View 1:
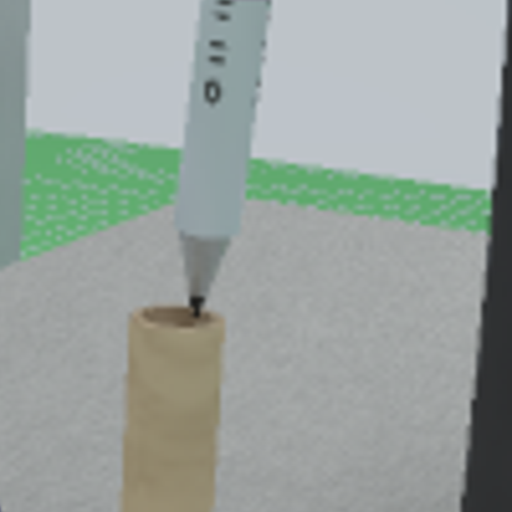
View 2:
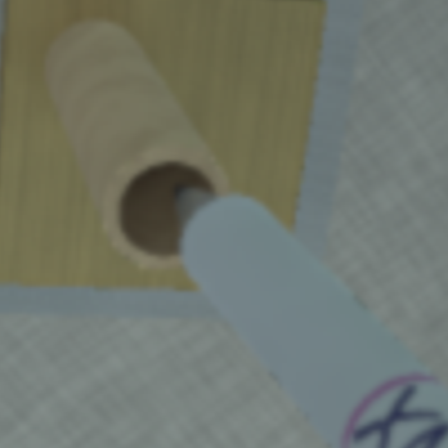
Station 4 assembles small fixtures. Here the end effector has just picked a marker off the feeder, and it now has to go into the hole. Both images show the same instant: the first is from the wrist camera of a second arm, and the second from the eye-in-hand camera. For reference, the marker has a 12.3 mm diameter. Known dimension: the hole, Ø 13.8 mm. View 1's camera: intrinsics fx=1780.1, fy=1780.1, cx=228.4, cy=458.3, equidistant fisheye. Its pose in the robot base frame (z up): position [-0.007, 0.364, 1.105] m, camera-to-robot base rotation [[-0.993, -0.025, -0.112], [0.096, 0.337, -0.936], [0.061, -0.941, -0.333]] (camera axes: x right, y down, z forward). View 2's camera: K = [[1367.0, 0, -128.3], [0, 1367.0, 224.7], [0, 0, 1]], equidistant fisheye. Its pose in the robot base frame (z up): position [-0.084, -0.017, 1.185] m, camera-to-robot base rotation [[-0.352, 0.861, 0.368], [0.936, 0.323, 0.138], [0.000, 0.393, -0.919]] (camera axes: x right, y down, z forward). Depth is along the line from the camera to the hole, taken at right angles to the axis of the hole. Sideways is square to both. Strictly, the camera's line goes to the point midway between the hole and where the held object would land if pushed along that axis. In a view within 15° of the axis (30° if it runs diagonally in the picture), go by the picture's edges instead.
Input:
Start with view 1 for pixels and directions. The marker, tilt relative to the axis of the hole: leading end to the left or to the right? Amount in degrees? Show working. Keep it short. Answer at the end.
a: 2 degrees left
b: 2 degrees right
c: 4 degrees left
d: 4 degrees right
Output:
Leading end at (195, 315)
50 mm back along its center line: (228, 57)
If it were straight, that would be at (210, 49)
The difference has a component of 17.7 px to the right
At about 5.6 px/mm, that's 17.7 / 5.6 = 3.2 mm
Its rear end leans asin(3.2 / 50) = 4° that way, so its leading end points to the left
So: c

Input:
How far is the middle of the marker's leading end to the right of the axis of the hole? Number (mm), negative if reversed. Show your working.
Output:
Leading end at (195, 315), hole at (177, 316)
Gap along the axis ≈ 0.2 mm
Pushed straight in, it lands at (195, 317)
Its miss has a component of 17.5 px to the right
Scale that way ≈ 5.35 px/mm
Offset = 17.5 / 5.35 = 3.3 mm
So: 3.3

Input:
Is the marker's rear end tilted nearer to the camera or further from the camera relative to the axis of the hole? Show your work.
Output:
If it were straight, the marker would be seen about 75° from end-on
It's seen about 67° from end-on
Its rear end leans 75 - 67 = 8° nearer to the camera, so its leading end points further from the camera
So: nearer

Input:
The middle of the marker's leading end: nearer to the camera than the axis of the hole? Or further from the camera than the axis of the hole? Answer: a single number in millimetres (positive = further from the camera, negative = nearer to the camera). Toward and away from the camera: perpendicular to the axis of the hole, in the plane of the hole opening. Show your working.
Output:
View 1: leading end at (195, 315), hole at (177, 316)
View 2: leading end at (177, 188), hole at (168, 209)
Let g be the gap along the axis, d the offset away from view 1's camera, and s the offset to the right in view 1
s ≈ 3.3 mm
In view 1 it looks 0.4 mm out along the axis: 0.97 g + 0.26 d = 0.4
In view 2 it looks -1.9 mm out along the axis: 0.43 g - 0.74 d - 0.51 s = -1.9
Solving: g = 0.3 mm, d = 0.5 mm
So: 0.5
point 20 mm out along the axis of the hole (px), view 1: (183, 211)
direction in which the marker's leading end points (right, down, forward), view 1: [-0.12, 0.88, 0.45]
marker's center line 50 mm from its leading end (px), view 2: (343, 368)
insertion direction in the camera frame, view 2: [0.00, -0.39, 0.92]
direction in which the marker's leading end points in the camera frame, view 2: [-0.15, -0.39, 0.91]
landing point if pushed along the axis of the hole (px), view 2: (177, 188)

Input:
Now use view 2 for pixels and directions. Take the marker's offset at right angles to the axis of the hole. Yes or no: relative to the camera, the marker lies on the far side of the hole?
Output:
No
